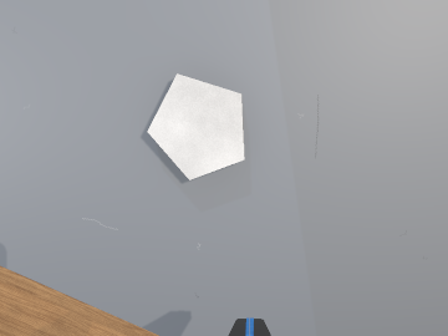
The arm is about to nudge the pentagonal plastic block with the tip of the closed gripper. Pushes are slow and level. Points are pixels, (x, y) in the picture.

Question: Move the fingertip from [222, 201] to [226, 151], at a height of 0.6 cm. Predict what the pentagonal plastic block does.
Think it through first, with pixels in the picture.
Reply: In the picture, it goes mostly up.
The center of mass is at [201, 128].
The push's line passes right of the center of mass.
Pushing up, right of the center of mass, turns it counterclockwise.
Answer: It slides, and turns counterclockwise by about 10° (seen from above).
